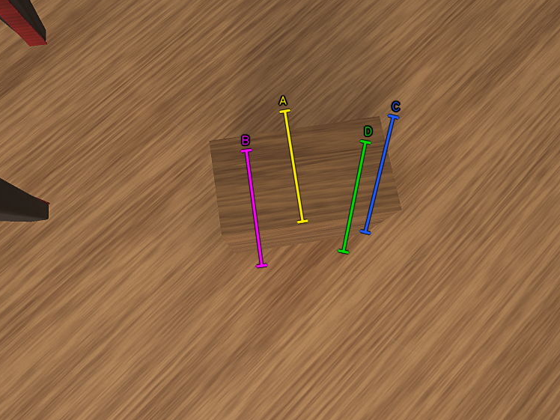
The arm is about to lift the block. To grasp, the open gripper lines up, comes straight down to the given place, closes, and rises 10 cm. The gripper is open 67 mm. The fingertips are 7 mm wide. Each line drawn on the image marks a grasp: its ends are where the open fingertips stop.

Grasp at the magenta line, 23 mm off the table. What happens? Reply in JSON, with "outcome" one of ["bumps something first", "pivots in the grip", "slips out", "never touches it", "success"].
{"outcome": "success"}
